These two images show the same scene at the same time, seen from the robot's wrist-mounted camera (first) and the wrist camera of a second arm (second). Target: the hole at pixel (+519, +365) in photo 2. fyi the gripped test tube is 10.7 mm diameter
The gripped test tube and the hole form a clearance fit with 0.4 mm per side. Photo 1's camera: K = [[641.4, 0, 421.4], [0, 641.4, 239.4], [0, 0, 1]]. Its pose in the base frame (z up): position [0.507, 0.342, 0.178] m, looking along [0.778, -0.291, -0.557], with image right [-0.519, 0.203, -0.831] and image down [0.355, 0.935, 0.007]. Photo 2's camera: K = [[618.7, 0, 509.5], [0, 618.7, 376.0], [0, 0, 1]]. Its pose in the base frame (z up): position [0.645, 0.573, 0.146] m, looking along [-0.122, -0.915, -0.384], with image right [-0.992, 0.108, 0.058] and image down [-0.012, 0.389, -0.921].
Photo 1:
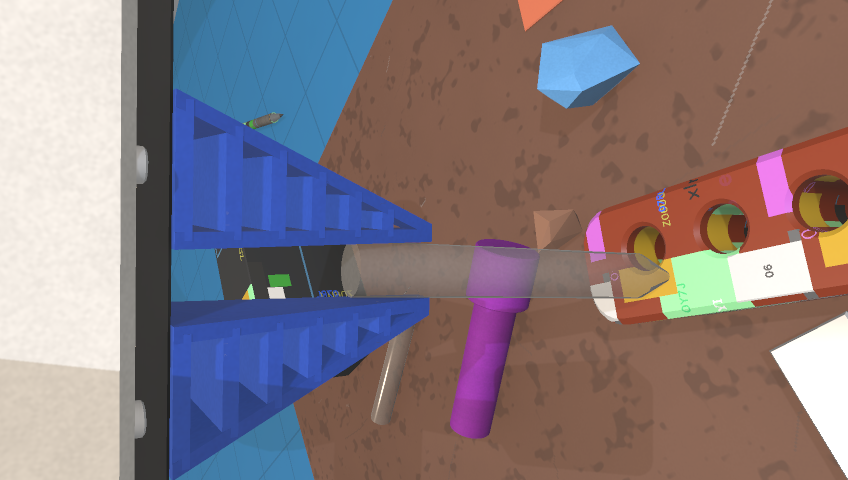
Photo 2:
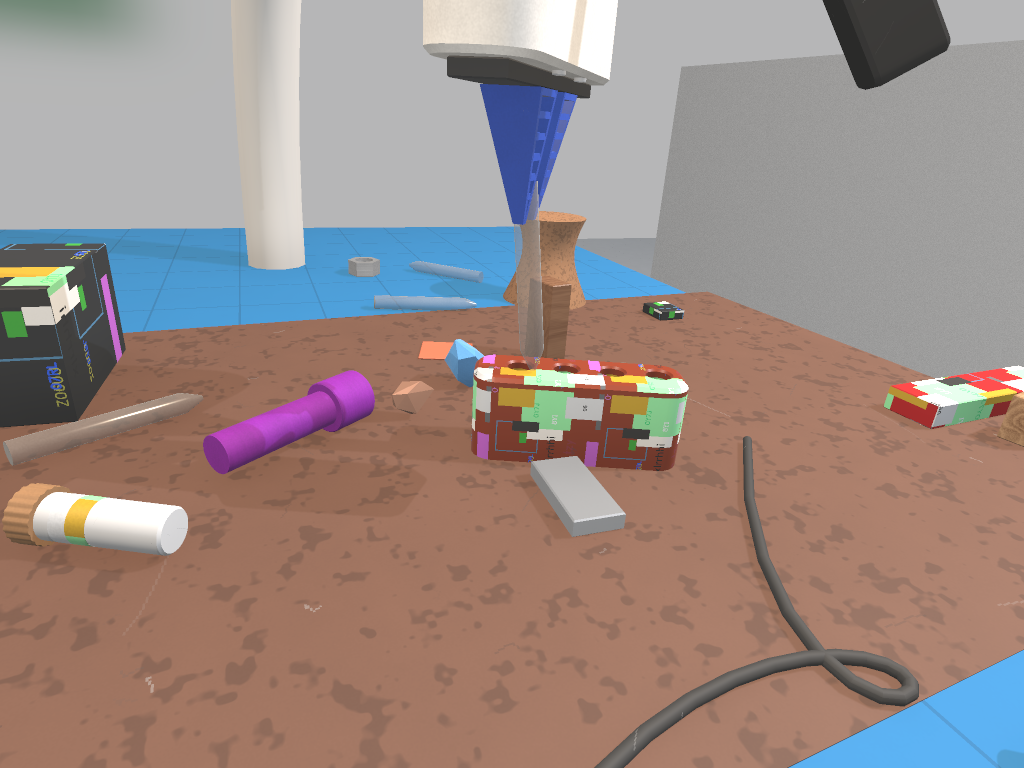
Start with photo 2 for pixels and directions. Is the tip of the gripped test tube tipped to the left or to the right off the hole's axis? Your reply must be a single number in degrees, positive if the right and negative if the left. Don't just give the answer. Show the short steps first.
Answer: Tip at (532, 369)
50 mm back along its center line: (528, 258)
If it were straight, that would be at (541, 259)
The difference has a component of 13.5 px to the left
At about 2.36 px/mm, that's 13.5 / 2.36 = 5.7 mm
Its tail end leans asin(5.7 / 50) = 7° that way, so its tip points to the right
Answer: 7

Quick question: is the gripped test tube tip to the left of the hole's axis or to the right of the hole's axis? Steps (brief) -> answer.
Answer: Tip at (532, 369), hole at (519, 365)
Gap along the axis ≈ 1.4 mm
Pushed straight in, it lands at (532, 372)
Its miss has a component of 13.2 px to the right
Scale that way ≈ 2.18 px/mm
Offset = 13.2 / 2.18 = 6.1 mm
Answer: Right

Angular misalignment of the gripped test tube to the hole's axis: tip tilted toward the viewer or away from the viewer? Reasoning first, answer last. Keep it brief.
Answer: Tip at (532, 369)
50 mm back along its center line: (528, 258)
If it were straight, that would be at (541, 259)
The difference has a component of 1.8 px away from the viewer
At about 0.49 px/mm, that's 1.8 / 0.49 = 3.7 mm
Its tail end leans asin(3.7 / 50) = 4° that way, so its tip points toward the viewer
Answer: Toward

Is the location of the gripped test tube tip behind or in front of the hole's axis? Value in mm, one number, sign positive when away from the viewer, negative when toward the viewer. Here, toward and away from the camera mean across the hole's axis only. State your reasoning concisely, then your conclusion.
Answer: Photo 2: tip at (532, 369), hole at (519, 365)
Photo 1: tip at (665, 276), hole at (642, 248)
Let g be the gap along the axis, d the offset away from photo 2's camera, and s the offset to the right in photo 2
s ≈ 6.1 mm
In photo 2 it looks -1.7 mm out along the axis: 0.93 g + 0.37 d = -1.7
In photo 1 it looks 6.9 mm across the axis (down is positive): -0.99 d - 0.17 s = 6.9
Solving: g = 1.4 mm, d = -8.0 mm
Answer: -8.0

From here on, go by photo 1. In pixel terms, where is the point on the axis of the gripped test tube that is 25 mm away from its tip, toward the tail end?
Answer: (585, 274)

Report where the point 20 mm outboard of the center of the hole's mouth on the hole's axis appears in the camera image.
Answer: (588, 249)

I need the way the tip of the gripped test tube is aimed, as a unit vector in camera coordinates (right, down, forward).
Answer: [0.89, 0.04, 0.45]

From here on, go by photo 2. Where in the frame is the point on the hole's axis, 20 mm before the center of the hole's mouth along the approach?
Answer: (522, 324)

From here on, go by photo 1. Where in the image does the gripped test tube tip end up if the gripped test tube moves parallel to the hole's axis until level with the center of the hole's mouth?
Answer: (668, 276)

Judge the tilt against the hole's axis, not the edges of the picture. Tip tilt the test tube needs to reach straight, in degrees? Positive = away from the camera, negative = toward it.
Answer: +7°

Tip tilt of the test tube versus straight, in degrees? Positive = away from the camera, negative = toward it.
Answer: -7°

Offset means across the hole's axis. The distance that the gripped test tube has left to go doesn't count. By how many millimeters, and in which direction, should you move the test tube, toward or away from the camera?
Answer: 7.1 mm away from the camera

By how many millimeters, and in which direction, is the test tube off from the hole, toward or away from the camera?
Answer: 7.1 mm toward the camera
